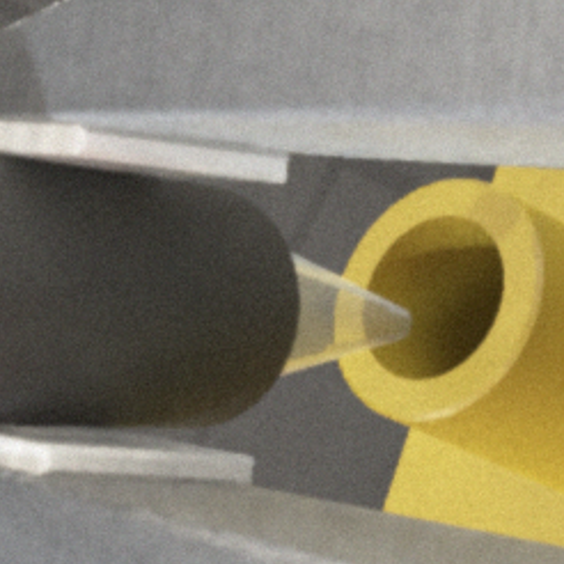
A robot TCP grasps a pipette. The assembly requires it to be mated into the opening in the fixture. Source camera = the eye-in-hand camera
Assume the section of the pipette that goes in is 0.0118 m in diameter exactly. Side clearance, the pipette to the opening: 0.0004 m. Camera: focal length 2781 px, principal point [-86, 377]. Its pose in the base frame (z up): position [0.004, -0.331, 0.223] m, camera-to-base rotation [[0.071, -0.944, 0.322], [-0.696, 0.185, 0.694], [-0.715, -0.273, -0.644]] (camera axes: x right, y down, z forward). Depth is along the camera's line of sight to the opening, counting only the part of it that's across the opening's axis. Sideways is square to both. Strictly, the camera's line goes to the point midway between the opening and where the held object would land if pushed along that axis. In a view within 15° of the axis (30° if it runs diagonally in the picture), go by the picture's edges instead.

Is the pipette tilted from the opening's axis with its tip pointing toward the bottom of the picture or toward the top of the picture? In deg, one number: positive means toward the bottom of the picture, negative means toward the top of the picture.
-9

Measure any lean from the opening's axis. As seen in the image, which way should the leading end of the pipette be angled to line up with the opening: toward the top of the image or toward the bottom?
bottom

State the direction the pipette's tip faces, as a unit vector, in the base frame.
[0.28, 0.14, -0.95]

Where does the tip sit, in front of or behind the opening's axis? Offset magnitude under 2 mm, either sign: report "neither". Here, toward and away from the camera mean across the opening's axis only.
neither

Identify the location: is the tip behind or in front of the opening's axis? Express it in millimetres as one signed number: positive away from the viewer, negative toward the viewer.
0.3

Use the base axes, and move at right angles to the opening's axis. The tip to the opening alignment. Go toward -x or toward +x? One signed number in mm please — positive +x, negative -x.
2.2

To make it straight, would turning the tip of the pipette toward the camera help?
Yes

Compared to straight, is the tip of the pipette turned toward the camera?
No

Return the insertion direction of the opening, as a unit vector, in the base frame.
[0.00, 0.00, -1.00]
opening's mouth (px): [432, 297]
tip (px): [397, 323]
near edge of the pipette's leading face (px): [410, 329]
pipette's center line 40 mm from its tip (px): [95, 298]
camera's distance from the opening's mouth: 20.8 cm
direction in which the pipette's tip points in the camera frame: [0.60, 0.02, 0.80]
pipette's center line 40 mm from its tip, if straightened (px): [19, 144]
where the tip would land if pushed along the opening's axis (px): [412, 330]
